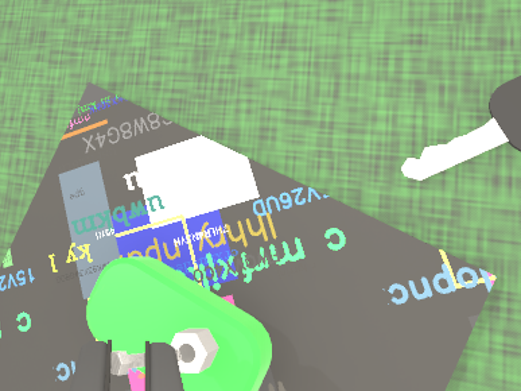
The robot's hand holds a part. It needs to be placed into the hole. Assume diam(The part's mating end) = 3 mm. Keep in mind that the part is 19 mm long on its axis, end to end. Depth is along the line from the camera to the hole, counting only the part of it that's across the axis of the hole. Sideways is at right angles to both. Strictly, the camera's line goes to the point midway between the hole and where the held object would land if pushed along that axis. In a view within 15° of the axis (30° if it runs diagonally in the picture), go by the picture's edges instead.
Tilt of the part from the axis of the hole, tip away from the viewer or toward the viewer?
toward

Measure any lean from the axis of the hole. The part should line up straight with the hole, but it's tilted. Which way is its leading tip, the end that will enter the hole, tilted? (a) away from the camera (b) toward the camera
b

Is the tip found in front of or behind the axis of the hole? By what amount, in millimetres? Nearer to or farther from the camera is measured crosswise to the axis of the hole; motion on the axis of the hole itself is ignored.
in front, 2 mm

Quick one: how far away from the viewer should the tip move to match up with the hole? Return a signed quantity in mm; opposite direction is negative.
2

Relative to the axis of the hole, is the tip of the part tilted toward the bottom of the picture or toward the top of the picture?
down
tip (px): [176, 355]
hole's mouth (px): [186, 353]
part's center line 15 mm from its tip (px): [127, 361]
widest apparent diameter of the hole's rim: 19 px
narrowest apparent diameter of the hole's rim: 17 px
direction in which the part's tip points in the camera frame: [0.77, 0.17, 0.62]
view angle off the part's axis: 47 degrees
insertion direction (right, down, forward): [0.39, 0.22, 0.89]
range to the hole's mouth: 17.8 cm
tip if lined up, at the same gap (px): [171, 360]
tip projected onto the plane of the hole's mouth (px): [192, 348]
